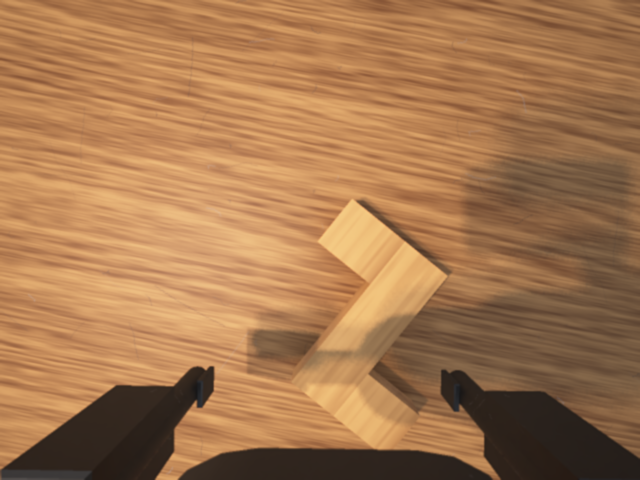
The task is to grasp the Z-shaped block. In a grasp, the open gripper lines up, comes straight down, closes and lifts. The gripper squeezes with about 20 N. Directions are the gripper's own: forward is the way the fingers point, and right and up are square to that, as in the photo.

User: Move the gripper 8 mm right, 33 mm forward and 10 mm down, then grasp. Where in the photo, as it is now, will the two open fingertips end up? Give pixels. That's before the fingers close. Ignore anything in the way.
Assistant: (249, 369) and (430, 372)

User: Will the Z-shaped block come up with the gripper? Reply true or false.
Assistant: true
